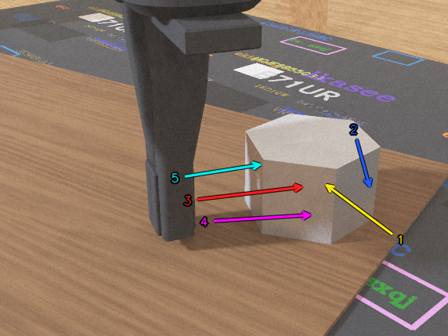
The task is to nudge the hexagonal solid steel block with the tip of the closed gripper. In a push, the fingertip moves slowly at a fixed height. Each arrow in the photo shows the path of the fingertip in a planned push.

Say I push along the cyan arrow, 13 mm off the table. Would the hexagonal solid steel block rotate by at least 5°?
Yes

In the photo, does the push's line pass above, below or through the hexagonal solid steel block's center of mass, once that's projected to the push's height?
Above it

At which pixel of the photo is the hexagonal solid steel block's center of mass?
(309, 174)

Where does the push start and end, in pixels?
From (185, 176) to (259, 164)
